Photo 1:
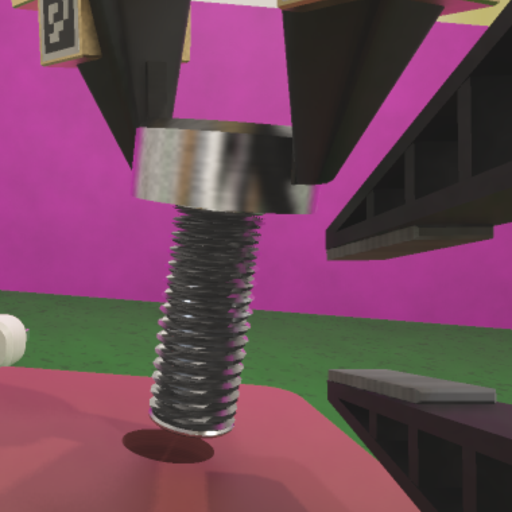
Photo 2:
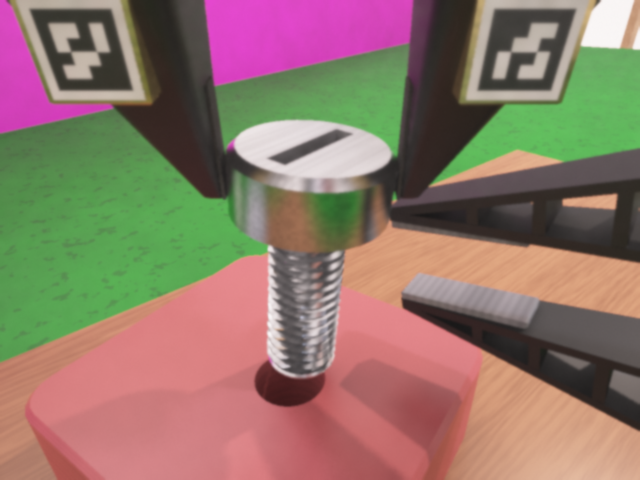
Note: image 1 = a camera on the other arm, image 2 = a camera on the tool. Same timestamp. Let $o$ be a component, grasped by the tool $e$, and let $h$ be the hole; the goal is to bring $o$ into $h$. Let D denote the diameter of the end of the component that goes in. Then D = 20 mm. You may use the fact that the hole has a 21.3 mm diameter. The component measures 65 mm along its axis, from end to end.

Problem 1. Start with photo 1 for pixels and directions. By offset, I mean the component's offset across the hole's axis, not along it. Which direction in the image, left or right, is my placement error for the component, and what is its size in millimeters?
Right, 4.5 mm
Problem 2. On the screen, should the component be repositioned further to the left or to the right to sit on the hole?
It should be repositioned further to the left.
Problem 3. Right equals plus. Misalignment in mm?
4.5 mm
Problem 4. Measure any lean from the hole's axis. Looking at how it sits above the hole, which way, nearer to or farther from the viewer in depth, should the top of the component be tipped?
Away from the viewer
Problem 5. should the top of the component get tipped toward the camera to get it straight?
no
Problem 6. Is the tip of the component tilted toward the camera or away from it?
away
